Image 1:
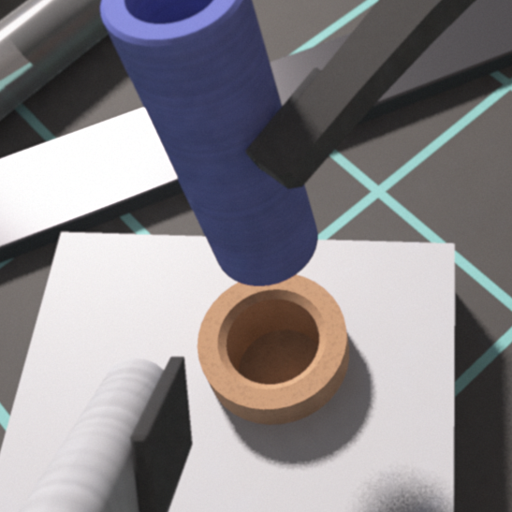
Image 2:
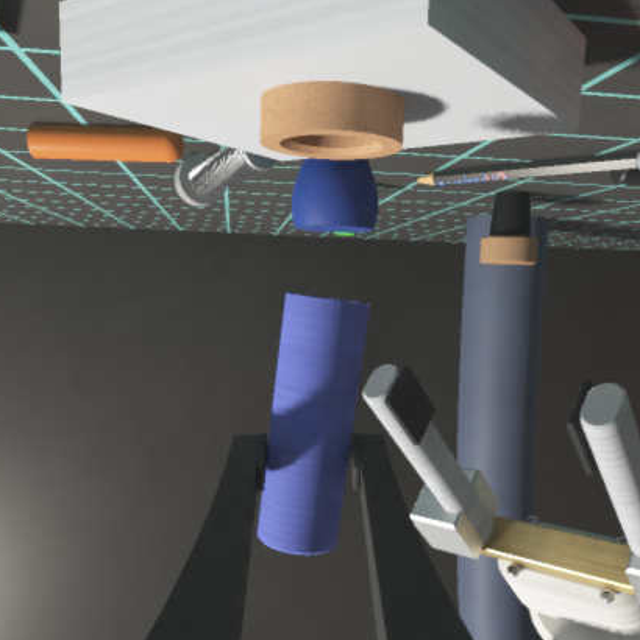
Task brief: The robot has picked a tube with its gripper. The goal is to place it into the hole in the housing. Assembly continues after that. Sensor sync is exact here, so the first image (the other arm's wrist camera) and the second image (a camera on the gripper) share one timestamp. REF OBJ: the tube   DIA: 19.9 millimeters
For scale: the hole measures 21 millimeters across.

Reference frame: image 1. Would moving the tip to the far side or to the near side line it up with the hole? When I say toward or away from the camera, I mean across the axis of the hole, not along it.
near side

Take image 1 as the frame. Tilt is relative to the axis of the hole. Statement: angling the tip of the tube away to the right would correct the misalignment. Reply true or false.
false

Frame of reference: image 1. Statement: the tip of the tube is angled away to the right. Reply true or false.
true

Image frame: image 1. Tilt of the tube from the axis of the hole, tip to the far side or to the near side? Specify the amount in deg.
near side, 4 deg

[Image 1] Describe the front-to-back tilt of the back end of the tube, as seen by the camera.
Leaning away from the camera

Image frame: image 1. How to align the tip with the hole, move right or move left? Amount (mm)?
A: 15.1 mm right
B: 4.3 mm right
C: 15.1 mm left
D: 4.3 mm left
D

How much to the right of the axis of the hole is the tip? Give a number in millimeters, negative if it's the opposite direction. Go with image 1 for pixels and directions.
4.3
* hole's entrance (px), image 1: [272, 337]
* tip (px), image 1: [266, 241]
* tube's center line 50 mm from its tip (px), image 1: [193, 47]
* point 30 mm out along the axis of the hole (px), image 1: [251, 272]
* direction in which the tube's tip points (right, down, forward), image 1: [0.10, 0.57, 0.82]
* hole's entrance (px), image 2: [331, 146]
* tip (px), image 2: [328, 298]
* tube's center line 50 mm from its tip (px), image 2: [302, 500]
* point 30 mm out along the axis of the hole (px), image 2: [327, 275]
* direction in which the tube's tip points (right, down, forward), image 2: [0.13, -0.98, -0.16]
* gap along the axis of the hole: 35.4 mm
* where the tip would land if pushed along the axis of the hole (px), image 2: [333, 141]
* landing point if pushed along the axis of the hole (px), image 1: [287, 322]

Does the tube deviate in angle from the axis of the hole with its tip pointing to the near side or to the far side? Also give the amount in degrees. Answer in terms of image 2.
0 deg
